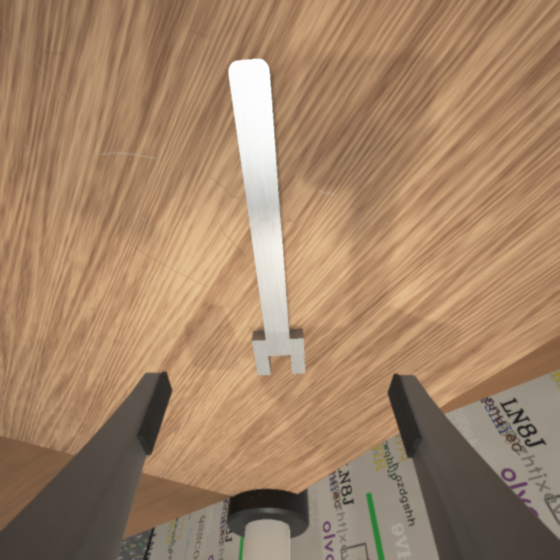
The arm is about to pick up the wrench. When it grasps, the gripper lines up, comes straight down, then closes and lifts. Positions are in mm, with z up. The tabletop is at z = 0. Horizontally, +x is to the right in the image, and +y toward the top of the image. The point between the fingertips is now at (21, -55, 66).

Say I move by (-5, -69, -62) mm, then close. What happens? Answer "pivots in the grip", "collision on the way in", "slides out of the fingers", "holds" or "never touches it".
holds
